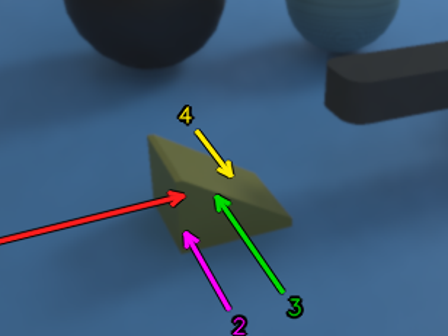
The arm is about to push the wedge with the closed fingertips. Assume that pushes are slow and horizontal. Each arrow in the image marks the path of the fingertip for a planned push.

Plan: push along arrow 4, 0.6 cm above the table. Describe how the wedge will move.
It slides, and turns clockwise by about 15° (seen from above).
